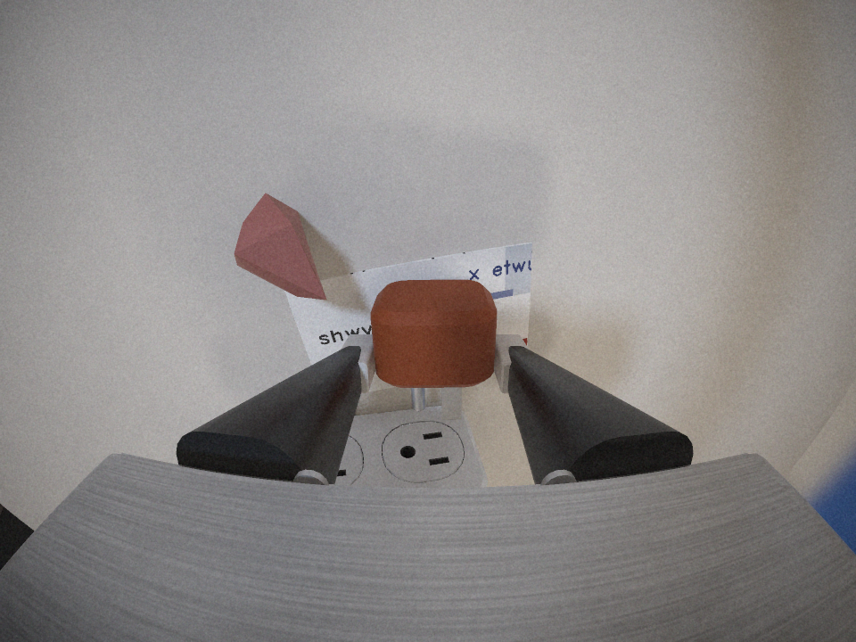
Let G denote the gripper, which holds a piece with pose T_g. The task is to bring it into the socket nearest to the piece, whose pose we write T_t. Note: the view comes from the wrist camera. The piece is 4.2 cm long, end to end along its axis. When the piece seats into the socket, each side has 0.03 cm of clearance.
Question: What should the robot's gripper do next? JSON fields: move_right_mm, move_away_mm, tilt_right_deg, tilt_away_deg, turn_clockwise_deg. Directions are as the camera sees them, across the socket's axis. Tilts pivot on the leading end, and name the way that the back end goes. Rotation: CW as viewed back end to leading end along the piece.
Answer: {"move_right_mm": -4.6, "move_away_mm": 0.5, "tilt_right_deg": 2, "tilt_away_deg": -10, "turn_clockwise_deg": -11}

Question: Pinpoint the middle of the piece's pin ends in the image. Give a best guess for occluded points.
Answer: (436, 407)

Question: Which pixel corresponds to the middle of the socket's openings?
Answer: (422, 449)

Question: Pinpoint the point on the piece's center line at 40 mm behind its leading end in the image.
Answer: (433, 298)

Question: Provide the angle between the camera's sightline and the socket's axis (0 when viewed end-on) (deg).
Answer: 36 degrees

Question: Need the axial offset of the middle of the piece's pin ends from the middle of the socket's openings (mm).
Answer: 25 mm

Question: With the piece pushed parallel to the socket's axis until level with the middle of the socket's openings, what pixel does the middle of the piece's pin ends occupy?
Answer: (434, 451)
